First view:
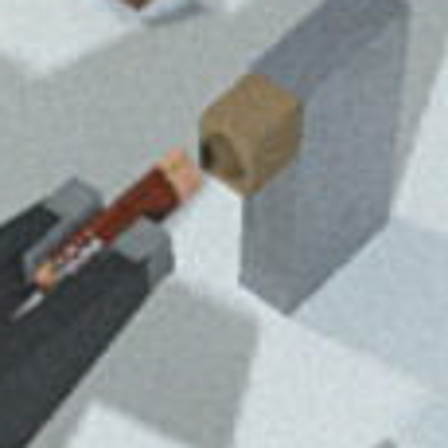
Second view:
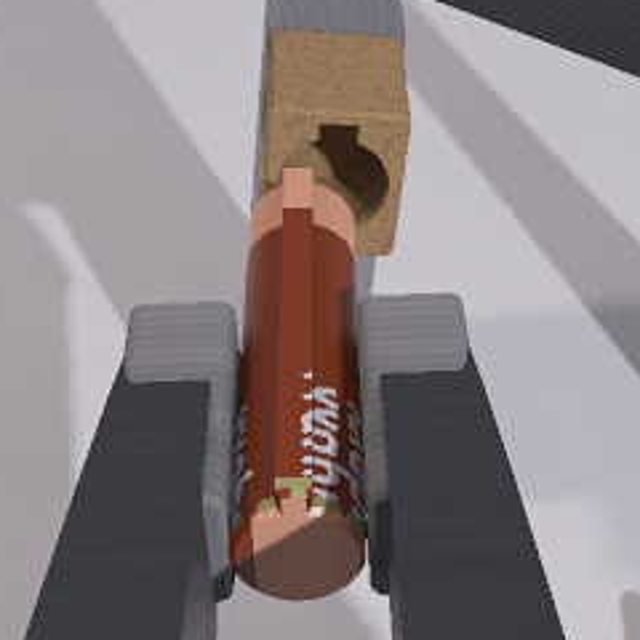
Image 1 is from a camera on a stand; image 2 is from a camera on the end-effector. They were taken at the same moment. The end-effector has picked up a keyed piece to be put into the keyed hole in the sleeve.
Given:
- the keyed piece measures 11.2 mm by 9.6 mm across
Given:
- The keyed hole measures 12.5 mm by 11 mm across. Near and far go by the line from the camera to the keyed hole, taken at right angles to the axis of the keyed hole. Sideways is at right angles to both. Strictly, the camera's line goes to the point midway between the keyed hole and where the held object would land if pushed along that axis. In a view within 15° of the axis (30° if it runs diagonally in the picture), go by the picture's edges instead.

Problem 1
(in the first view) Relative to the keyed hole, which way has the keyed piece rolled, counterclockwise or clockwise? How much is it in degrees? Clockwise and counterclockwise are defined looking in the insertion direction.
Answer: Counterclockwise, 7.1 degrees

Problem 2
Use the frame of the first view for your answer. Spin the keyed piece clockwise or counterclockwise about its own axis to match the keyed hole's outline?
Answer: Clockwise

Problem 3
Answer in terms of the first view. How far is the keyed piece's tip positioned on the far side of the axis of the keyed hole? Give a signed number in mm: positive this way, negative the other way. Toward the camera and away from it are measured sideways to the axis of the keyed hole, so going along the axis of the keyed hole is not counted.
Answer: +0.5

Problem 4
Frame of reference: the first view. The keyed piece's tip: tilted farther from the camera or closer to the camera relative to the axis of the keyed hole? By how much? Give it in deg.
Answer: Closer, 0.5 degrees

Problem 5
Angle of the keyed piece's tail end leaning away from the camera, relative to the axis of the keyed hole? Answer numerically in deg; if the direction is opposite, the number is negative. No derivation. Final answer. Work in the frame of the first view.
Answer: +0.5
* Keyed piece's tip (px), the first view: (185, 170)
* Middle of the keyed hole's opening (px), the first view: (223, 158)
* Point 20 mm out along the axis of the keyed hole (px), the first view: (158, 217)
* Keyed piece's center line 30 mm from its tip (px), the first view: (83, 260)
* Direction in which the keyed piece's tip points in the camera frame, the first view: [0.65, -0.60, 0.46]
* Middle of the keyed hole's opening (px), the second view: (333, 186)
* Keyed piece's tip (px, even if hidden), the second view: (301, 223)
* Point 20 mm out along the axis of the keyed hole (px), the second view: (338, 315)
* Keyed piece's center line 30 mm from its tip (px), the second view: (298, 456)
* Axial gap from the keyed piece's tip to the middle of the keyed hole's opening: 8.1 mm
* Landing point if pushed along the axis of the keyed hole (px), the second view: (301, 175)
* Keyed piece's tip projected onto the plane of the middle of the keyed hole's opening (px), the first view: (211, 146)
